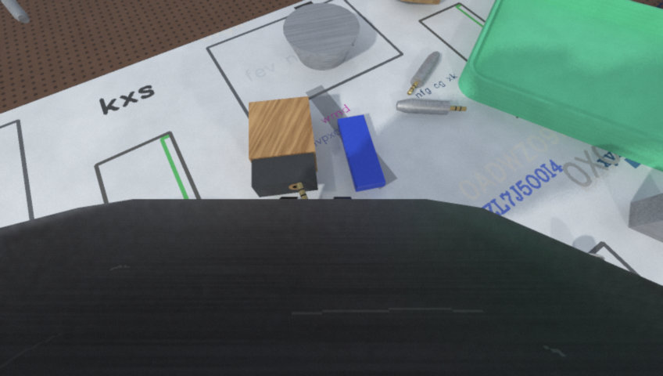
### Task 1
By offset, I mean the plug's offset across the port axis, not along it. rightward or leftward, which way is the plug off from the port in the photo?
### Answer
rightward
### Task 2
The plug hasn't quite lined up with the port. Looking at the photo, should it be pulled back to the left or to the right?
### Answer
It should be pulled back to the left.
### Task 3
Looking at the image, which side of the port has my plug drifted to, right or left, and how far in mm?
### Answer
Right, 2 mm
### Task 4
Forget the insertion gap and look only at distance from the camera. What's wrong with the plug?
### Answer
Too close to the camera.
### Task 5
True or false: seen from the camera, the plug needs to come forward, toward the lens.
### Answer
False
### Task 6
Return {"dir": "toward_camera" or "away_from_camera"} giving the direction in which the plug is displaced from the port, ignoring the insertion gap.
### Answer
{"dir": "toward_camera"}
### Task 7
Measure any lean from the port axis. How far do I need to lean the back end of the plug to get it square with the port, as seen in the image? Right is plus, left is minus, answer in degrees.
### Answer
-15°
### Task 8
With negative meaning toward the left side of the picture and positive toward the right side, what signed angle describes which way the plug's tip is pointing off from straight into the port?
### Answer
-15°
